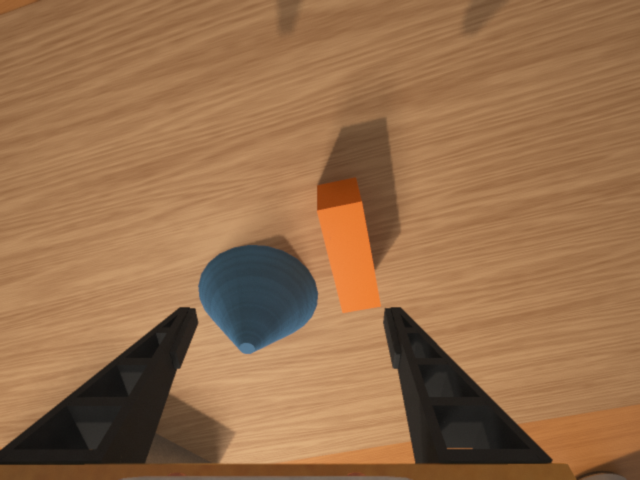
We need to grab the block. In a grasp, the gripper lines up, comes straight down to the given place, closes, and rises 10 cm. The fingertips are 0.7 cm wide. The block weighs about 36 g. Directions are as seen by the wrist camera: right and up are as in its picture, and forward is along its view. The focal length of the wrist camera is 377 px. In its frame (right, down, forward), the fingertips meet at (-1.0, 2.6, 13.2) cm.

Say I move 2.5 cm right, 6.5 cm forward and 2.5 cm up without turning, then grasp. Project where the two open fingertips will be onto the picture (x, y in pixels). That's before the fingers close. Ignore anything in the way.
(286, 242) and (410, 242)

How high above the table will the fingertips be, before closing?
1.7 cm

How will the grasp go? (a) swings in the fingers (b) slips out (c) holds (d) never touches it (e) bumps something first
c

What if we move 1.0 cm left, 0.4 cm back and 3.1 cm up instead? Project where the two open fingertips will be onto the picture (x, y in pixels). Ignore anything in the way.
(163, 224) and (355, 224)

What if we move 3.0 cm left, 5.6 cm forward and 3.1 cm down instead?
(174, 354) and (304, 354)

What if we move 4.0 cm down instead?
(197, 430) and (383, 430)

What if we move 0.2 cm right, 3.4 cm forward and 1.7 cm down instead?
(228, 337) and (376, 337)

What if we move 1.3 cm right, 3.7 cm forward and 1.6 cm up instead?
(253, 262) and (399, 262)

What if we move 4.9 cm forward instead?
(230, 294) and (366, 294)

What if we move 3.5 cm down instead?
(198, 415) and (384, 415)

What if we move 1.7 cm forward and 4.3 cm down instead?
(211, 415) and (376, 415)
